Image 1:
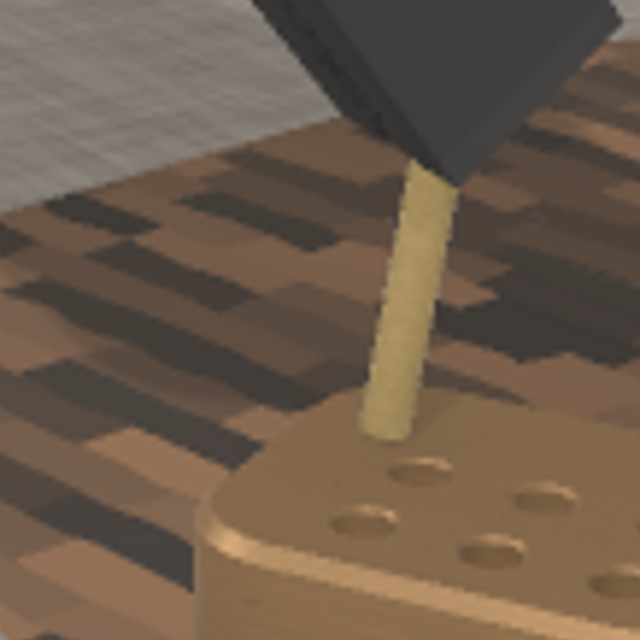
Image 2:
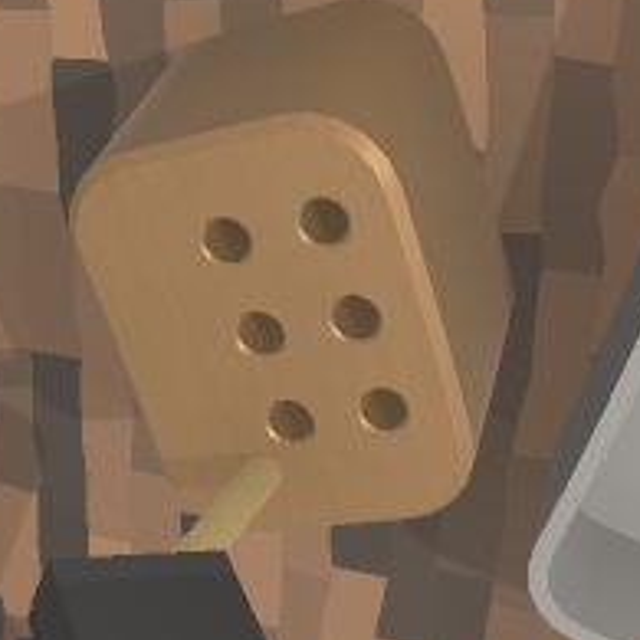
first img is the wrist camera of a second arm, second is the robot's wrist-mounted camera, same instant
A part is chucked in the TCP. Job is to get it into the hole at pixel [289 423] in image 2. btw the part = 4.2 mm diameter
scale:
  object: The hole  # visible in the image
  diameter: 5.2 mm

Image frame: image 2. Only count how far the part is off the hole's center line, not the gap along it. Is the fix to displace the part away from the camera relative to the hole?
No
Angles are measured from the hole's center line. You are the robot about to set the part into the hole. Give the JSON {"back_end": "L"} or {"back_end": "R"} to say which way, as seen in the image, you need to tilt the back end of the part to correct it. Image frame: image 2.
{"back_end": "R"}
